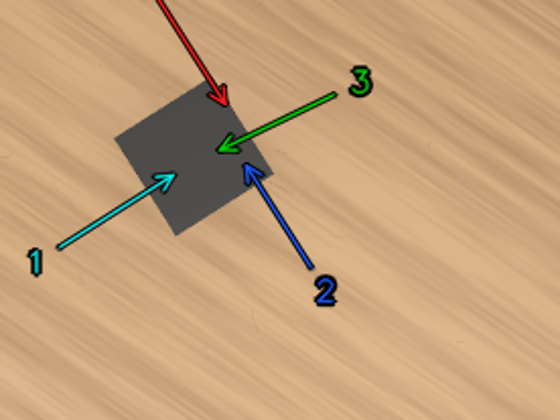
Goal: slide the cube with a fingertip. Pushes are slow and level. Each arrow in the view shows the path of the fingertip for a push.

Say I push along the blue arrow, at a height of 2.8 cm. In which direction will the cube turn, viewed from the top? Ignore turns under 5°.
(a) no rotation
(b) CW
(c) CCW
c
